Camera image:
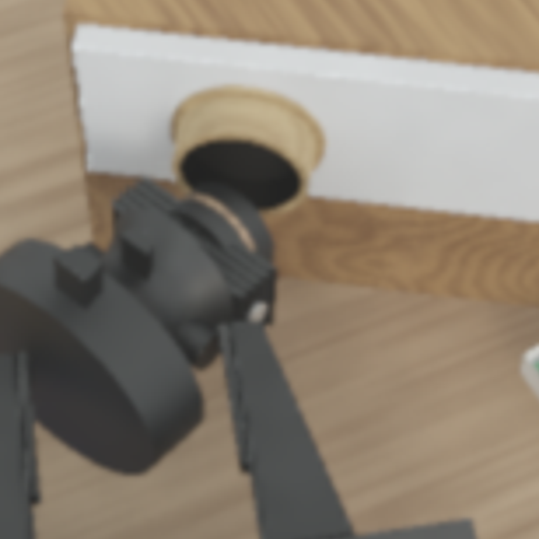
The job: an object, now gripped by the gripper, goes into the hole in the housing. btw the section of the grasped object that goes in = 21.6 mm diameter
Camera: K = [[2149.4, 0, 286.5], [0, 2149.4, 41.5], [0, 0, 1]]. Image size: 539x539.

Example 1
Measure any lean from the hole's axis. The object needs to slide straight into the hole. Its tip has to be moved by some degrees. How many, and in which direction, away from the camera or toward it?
5 degrees, toward the camera.
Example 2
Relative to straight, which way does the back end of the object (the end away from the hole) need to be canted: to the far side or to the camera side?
Far side
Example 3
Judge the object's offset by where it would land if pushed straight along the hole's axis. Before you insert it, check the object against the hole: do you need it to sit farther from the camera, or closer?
Closer
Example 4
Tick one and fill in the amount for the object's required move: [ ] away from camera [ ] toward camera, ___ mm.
Toward camera, 7 mm
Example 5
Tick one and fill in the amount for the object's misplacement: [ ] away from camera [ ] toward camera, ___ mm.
Away from camera, 7 mm
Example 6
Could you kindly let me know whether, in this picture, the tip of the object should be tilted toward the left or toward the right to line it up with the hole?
The tip should be tilted toward the left.
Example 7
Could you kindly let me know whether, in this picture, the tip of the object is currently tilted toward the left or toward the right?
The tip is tilted toward the right.
